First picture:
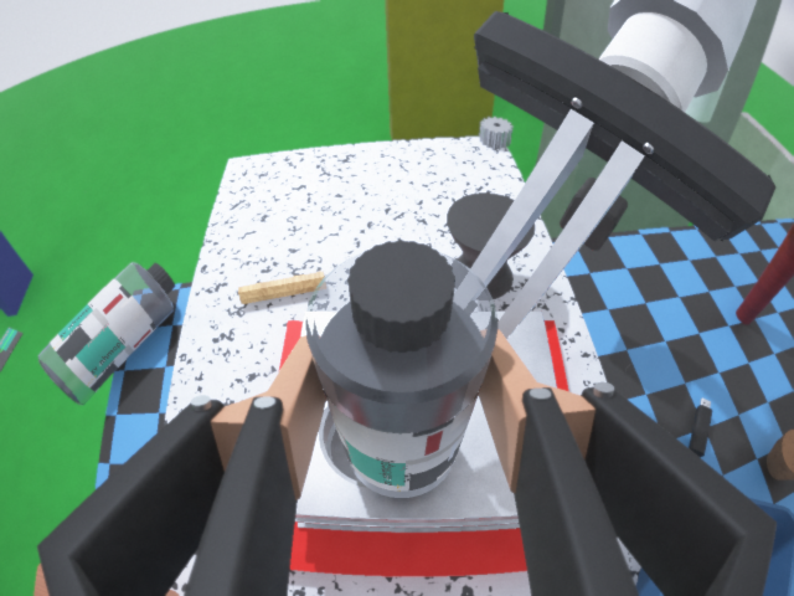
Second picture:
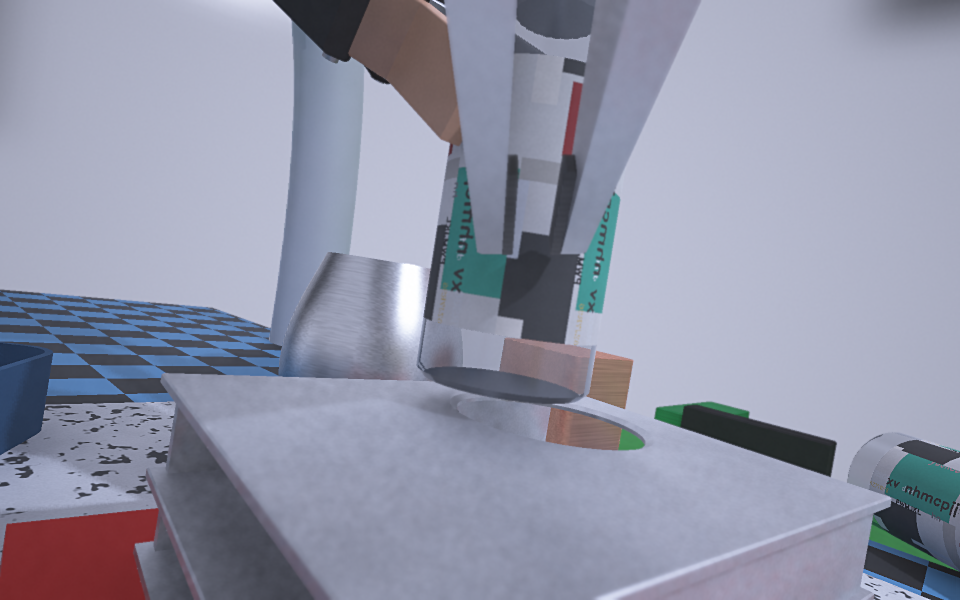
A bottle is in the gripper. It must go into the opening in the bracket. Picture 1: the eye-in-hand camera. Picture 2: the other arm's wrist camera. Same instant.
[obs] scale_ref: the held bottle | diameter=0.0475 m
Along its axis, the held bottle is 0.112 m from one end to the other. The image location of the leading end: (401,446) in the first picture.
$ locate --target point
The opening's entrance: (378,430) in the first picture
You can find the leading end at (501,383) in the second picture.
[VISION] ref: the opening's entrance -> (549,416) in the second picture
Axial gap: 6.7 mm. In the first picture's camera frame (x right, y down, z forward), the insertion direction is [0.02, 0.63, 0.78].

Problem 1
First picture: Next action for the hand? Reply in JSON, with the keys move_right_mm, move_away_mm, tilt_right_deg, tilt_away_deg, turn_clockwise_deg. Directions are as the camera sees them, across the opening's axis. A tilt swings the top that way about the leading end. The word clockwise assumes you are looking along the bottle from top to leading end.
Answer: {"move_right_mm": -9.4, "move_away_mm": 11.2, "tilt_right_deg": -1, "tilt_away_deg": 0, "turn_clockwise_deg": 0}
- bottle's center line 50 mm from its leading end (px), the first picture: (401,398)
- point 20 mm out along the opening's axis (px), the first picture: (375,413)
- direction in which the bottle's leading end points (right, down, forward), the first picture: [0.01, 0.63, 0.78]
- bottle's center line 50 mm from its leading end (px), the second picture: (529,202)
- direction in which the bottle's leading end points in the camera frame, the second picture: [-0.15, 0.99, 0.03]
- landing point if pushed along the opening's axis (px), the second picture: (497,407)
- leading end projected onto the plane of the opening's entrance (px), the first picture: (401,451)
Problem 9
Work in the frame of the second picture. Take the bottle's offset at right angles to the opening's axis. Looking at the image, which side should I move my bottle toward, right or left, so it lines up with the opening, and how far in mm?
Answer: Right, 14.6 mm
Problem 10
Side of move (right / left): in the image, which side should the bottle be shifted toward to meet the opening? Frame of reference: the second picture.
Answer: Right
